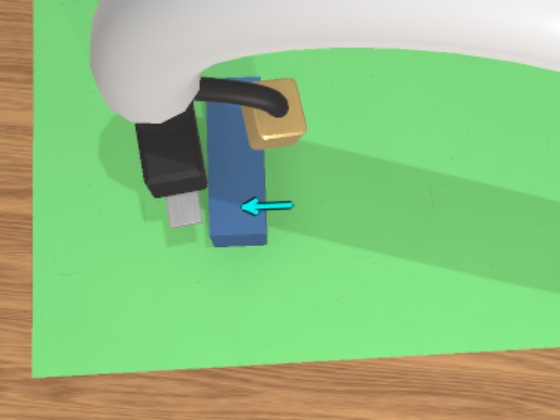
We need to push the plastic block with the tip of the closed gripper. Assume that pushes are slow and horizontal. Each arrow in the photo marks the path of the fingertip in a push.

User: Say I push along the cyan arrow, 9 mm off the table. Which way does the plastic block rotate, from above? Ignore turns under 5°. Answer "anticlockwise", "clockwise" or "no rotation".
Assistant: clockwise
